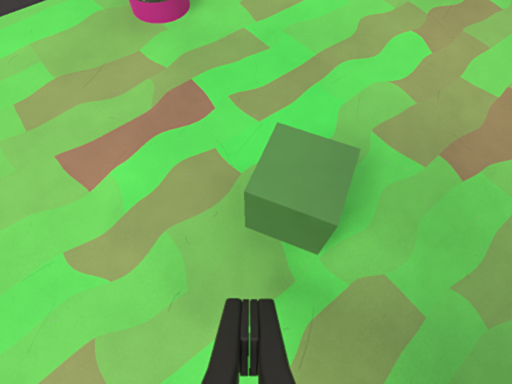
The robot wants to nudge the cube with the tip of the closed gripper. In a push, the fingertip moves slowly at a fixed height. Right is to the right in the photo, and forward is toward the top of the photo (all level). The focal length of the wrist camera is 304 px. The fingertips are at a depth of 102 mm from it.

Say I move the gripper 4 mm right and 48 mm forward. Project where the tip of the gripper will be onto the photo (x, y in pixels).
(261, 189)

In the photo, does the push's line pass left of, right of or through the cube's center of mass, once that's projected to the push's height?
Left of it

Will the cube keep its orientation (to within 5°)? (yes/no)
no

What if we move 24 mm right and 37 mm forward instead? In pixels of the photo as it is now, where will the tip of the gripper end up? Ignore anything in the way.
(311, 214)

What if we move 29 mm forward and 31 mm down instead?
(250, 255)

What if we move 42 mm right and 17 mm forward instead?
(366, 265)
